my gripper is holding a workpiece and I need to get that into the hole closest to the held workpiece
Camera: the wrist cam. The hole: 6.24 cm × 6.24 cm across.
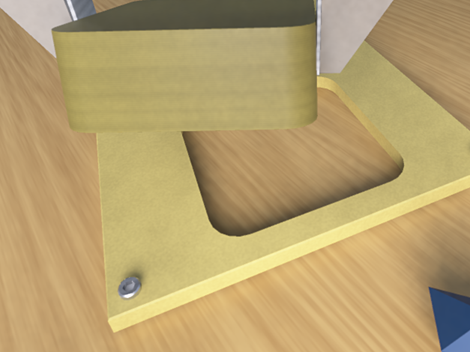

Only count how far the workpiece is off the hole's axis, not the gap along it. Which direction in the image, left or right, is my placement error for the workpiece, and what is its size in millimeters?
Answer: Left, 20 mm
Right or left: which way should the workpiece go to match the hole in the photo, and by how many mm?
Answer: Right, 20 mm
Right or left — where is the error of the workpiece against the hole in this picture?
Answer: Left
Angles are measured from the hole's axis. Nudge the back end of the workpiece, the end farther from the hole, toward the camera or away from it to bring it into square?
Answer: Toward the camera
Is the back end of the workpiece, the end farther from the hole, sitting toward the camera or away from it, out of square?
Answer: Away from it
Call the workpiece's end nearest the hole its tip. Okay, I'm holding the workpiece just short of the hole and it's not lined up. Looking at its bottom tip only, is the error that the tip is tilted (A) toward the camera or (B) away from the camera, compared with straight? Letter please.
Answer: A
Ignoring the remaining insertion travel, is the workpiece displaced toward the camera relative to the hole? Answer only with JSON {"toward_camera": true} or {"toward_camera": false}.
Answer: {"toward_camera": true}
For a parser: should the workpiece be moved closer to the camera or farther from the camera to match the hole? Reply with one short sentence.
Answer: It should be moved farther from the camera.
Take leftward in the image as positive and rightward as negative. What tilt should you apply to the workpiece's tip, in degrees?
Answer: -3°
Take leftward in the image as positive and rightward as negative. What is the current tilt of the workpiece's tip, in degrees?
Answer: 3°
